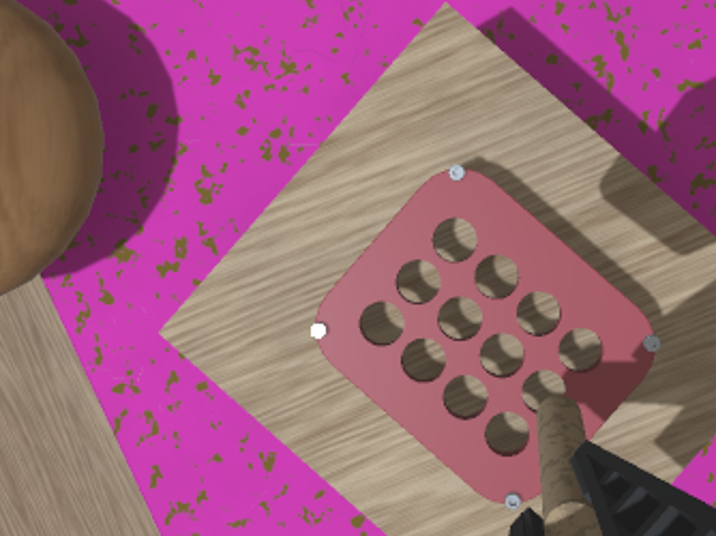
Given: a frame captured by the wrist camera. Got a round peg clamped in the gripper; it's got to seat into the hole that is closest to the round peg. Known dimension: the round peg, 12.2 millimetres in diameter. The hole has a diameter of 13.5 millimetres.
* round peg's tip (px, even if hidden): (558, 413)
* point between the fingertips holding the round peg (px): (563, 495)
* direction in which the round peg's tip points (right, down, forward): [0.08, -0.17, 0.98]
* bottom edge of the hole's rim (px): (544, 415)
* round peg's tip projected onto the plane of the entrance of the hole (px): (550, 394)
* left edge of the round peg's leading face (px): (542, 413)

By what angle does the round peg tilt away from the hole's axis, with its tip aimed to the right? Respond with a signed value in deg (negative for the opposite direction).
4

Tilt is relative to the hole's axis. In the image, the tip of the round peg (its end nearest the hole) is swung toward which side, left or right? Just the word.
right

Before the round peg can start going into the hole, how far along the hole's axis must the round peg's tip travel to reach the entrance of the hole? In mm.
Hard to tell from nearly end-on: roughly 6 to 32 mm. A side view would help.
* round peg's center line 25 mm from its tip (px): (564, 458)
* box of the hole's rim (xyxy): [521, 370, 566, 415]
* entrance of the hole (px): (544, 392)
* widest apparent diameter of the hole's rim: 45 px
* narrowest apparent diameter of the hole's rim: 45 px
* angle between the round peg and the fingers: 10°
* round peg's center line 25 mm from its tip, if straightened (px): (571, 442)

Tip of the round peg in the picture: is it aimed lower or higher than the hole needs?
higher
